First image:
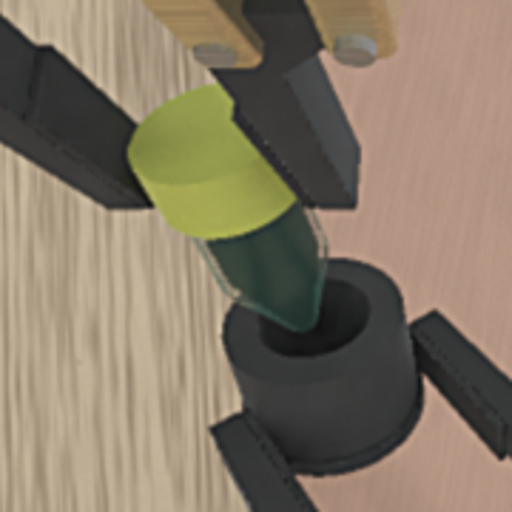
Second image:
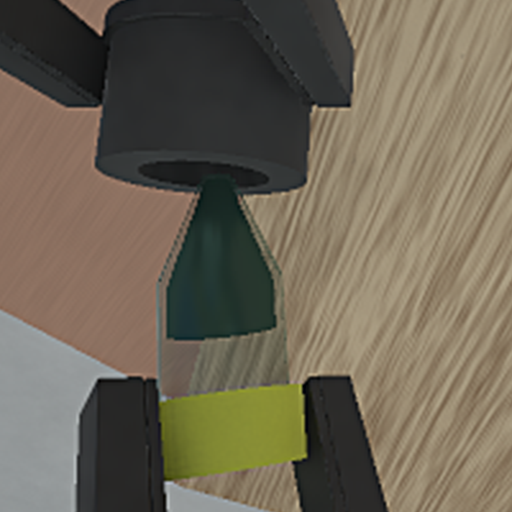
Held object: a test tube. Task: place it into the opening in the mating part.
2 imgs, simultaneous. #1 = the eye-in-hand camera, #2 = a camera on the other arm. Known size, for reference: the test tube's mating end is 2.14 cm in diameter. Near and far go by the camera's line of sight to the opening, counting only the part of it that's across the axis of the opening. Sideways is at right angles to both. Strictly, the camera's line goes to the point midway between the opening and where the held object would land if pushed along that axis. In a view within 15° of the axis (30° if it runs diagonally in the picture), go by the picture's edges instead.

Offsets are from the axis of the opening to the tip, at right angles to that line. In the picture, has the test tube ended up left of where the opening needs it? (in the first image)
Yes
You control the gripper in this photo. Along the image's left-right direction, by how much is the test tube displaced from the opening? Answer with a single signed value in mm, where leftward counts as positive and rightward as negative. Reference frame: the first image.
+2.2 mm
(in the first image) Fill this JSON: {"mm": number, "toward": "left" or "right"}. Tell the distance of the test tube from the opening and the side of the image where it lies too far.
{"mm": 2.2, "toward": "left"}
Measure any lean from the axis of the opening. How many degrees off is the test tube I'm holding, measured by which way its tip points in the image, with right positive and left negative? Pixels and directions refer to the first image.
7°
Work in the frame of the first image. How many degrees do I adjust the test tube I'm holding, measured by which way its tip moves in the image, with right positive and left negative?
-7°
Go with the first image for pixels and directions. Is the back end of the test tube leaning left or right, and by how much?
Left, 7°
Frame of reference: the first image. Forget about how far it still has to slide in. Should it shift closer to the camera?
No
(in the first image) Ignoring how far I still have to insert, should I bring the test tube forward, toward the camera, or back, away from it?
I should bring it back.
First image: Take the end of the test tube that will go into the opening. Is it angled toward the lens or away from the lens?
Away from the lens
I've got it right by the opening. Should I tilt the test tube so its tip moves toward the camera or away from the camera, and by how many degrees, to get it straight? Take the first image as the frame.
Tip toward the camera, 5°
